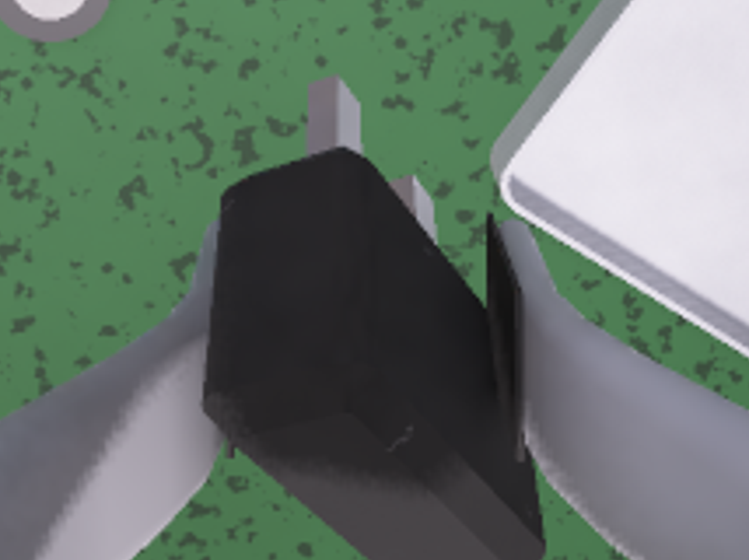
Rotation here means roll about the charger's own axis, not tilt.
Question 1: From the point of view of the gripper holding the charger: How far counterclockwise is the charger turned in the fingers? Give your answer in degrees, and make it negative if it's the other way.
27

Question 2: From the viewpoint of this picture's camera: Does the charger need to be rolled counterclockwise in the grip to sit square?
No

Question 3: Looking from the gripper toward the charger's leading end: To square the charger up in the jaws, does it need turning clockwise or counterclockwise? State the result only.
Clockwise
